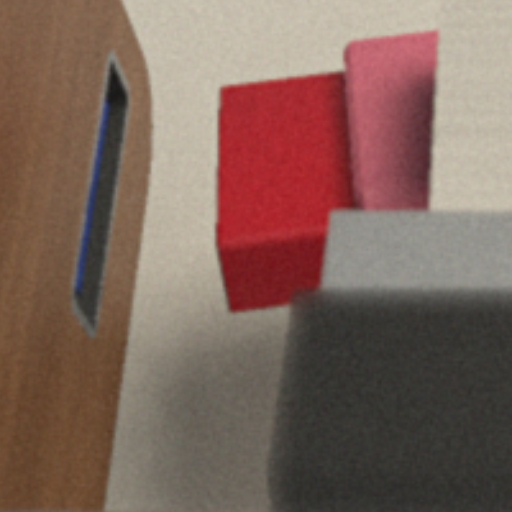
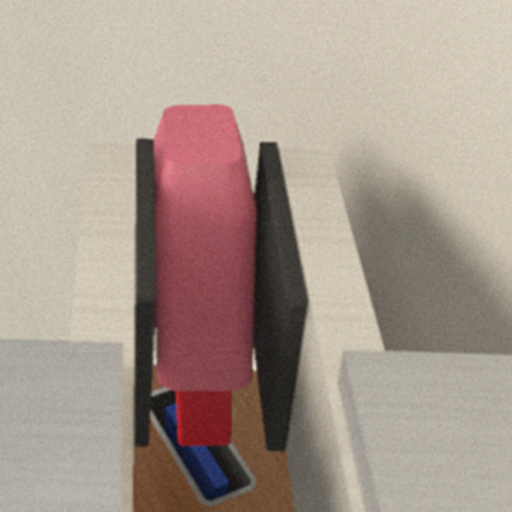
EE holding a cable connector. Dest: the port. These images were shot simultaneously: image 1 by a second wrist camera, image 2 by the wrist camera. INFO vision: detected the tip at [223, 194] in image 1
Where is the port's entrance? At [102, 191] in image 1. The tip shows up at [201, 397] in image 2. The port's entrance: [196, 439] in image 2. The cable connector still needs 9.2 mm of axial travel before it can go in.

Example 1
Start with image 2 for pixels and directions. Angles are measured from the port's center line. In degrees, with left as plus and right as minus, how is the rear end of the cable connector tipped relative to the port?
+5°
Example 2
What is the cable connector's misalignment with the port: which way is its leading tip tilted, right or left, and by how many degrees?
Right, 5 degrees
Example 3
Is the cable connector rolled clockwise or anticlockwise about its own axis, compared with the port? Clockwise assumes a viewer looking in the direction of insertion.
clockwise
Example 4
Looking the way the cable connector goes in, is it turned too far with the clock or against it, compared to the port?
With it
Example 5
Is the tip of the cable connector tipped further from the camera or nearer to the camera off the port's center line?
nearer
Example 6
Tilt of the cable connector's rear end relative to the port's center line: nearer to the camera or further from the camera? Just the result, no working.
further
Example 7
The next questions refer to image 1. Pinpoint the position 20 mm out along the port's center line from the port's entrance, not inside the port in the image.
[365, 197]
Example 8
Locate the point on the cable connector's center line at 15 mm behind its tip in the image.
[420, 169]
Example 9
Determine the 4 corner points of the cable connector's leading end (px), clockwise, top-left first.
[218, 82], [231, 151], [229, 318], [214, 245]
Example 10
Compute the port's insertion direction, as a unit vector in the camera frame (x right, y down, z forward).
[-1.00, -0.01, 0.06]
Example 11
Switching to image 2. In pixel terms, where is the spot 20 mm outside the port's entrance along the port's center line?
[206, 343]
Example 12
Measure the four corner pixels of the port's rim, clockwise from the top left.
[144, 399], [187, 383], [253, 483], [207, 503]
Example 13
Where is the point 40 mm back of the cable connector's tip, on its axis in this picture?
[200, 144]
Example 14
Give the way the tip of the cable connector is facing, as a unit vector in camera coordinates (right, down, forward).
[0.04, 0.92, 0.39]
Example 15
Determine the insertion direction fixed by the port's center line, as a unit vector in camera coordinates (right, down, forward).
[-0.02, 0.85, 0.52]
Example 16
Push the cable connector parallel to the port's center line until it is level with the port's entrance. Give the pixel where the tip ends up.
[196, 440]
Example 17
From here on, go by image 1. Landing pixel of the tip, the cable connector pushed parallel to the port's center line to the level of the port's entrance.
[102, 192]
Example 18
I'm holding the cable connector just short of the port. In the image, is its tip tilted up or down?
Down
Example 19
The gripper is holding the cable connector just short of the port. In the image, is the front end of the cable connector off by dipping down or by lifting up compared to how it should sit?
down
